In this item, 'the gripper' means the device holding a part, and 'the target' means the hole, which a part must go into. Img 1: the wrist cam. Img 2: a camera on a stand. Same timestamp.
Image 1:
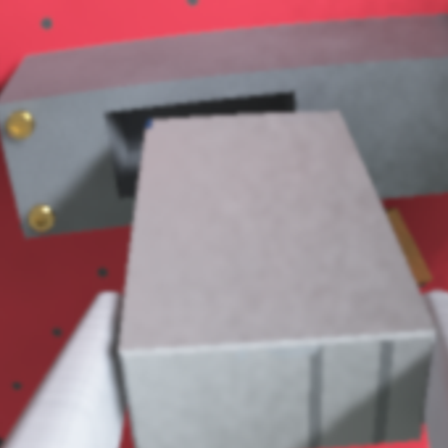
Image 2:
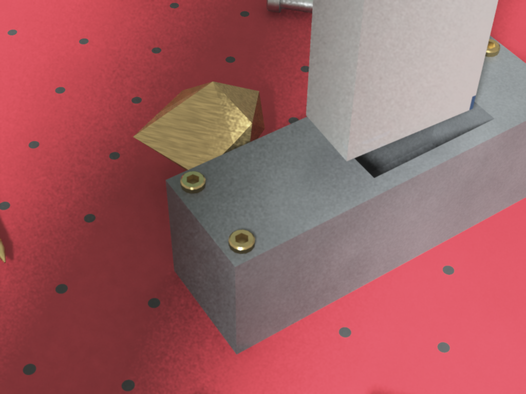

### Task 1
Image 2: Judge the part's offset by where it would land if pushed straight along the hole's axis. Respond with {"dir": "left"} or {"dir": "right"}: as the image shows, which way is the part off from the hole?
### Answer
{"dir": "left"}

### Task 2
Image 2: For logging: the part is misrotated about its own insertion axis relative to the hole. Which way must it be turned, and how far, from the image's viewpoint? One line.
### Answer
counterclockwise 3 degrees

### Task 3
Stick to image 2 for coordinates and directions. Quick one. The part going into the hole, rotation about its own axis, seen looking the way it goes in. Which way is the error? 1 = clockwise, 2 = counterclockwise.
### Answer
1

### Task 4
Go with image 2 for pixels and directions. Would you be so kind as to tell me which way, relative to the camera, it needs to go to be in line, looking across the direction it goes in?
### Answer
Away from the camera
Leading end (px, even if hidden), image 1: (244, 156)
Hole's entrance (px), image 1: (204, 145)
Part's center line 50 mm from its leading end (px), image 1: (261, 272)
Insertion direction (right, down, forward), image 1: [-0.10, -0.55, 0.83]
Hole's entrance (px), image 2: (411, 124)
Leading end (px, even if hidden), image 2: (389, 113)
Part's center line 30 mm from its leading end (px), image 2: (402, 27)
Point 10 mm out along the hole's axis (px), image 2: (415, 98)
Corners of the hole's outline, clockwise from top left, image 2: (326, 130), (444, 75), (494, 118), (374, 178)
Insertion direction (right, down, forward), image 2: [-0.01, 0.67, 0.74]
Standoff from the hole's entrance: 9 mm
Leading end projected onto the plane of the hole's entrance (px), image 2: (386, 135)
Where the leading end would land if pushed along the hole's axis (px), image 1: (242, 141)
